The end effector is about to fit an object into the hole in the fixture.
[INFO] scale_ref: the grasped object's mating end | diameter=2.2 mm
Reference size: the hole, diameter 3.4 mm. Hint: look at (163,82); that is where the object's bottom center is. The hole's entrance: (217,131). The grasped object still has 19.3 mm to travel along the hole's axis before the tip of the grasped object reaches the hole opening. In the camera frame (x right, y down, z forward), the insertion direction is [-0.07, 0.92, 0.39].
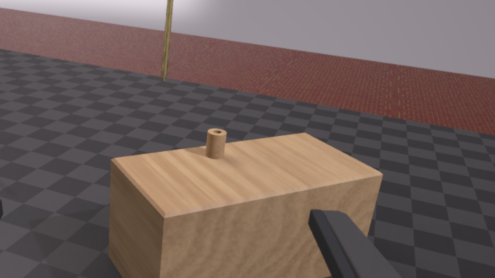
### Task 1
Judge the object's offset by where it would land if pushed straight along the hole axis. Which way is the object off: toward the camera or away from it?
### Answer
Toward the camera, 6.7 mm.

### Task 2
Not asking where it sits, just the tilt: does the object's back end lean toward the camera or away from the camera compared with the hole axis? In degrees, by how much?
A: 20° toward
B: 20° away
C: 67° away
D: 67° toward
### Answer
B
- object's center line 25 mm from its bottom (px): (169,11)
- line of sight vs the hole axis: 70°
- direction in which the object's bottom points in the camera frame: [-0.08, 1.00, 0.05]
